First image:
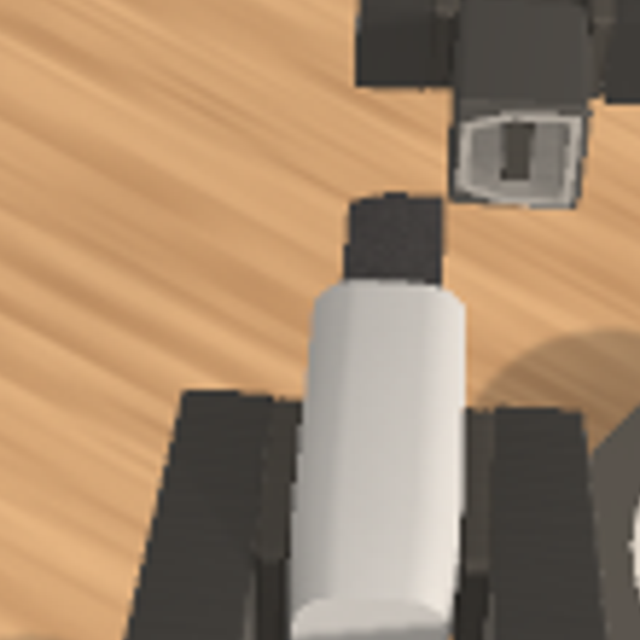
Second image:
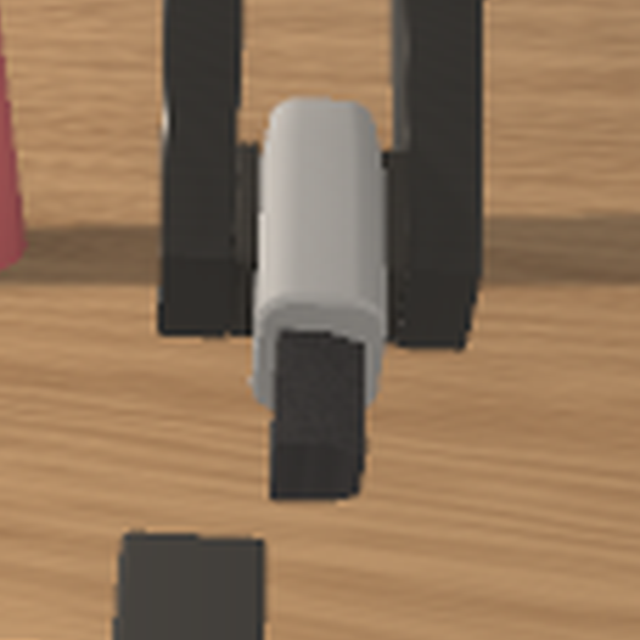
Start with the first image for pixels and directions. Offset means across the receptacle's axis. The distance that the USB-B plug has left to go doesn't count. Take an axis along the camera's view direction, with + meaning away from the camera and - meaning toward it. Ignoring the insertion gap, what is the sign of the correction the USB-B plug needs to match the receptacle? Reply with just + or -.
+
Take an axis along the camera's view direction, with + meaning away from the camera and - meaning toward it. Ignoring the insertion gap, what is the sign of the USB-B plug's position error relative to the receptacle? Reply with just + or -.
-
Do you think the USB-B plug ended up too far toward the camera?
Yes
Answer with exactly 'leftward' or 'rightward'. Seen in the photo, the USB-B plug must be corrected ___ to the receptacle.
rightward
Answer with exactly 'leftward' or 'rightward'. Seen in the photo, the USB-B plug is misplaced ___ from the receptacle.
leftward
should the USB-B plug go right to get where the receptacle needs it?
yes
